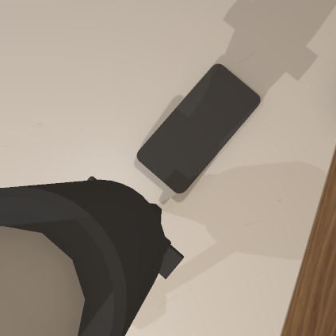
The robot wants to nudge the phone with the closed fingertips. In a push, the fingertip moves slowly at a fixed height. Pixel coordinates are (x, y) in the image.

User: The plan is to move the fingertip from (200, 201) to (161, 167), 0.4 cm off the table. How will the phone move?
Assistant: It slides, and turns clockwise by about 25° (seen from above).
